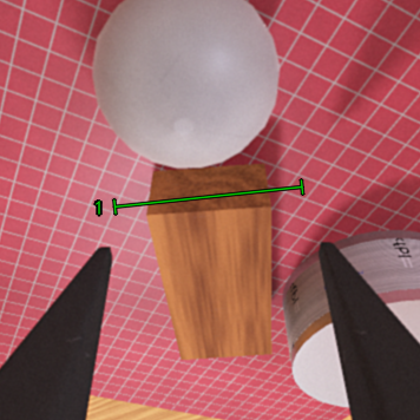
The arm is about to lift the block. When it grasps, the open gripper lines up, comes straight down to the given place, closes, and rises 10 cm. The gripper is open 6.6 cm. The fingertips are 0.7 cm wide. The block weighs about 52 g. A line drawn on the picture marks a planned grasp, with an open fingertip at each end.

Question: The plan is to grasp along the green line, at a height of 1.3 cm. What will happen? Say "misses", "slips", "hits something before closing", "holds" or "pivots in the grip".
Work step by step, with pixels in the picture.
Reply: Open fingertips: [114, 206] and [302, 187]
Way in: clear.
The fingers overlap it by 1.1 cm from their tips.
Width at the pads: 4.0 cm
Once gripped, the pads press on it head-on.
Weight: about 52 g
Center of mass: [218, 272], 4.3 cm horizontally from the middle of where it's gripped
The pads can hold that.
Answer: holds
